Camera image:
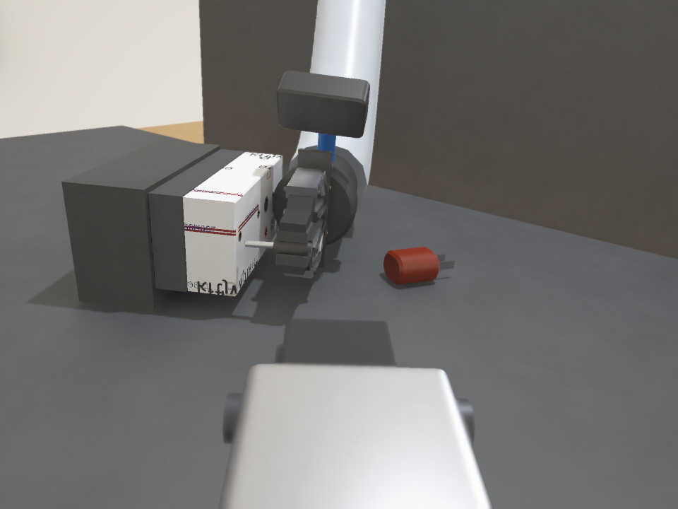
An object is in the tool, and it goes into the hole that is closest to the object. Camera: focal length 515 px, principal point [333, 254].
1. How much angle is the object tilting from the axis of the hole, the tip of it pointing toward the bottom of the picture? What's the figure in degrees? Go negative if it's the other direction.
2
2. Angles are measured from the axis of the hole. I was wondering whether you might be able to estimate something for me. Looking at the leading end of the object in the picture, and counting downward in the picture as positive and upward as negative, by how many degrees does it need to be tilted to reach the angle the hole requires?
-2°
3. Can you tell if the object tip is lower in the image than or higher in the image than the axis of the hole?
lower
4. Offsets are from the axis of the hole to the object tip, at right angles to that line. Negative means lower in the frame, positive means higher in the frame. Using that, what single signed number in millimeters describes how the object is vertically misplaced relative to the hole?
-4.0 mm
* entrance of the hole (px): [239, 236]
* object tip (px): [244, 243]
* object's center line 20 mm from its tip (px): [278, 245]
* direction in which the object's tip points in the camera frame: [-1.00, -0.06, 0.06]
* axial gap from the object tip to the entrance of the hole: 4.1 mm
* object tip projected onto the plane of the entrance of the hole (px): [238, 242]
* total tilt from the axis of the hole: 3°
